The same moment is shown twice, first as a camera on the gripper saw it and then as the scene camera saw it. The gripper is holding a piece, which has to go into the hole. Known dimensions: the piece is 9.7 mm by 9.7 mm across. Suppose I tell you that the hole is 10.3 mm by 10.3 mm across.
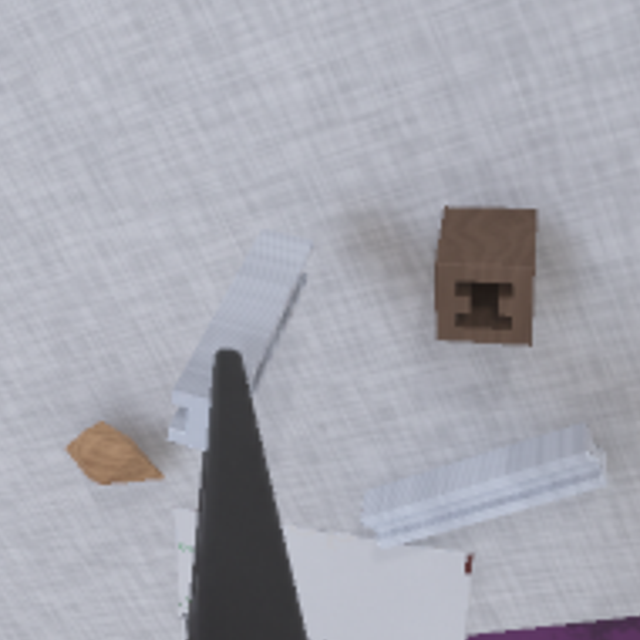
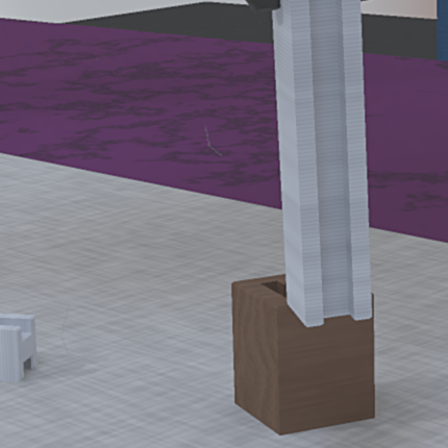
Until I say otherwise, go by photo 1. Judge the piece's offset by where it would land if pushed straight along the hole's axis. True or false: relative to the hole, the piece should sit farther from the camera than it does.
True
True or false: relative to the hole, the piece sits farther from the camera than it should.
False
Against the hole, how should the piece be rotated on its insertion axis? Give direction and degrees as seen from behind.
Anticlockwise 11°
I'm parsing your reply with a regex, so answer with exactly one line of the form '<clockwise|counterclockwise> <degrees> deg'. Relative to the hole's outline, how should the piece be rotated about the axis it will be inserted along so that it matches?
counterclockwise 11 deg
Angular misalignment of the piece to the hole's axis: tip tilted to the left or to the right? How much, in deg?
Right, 3 deg
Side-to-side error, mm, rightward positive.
-37.2 mm
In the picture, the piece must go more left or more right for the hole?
More right
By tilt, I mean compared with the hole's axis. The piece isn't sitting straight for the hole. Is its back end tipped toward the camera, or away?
Toward
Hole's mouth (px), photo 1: [483, 305]
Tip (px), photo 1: [284, 256]
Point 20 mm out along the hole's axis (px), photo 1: [477, 369]
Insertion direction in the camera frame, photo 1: [0.29, -0.51, 0.81]
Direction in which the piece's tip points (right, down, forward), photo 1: [0.34, -0.46, 0.82]
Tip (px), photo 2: [329, 312]
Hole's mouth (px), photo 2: [301, 286]
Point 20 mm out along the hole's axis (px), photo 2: [298, 168]
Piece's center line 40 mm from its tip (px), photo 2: [317, 39]
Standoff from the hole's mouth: 6.8 mm
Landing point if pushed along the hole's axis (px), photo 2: [329, 357]
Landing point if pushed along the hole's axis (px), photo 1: [291, 237]
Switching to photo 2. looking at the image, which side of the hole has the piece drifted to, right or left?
right
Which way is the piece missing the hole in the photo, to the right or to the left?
It's missing it to the right.
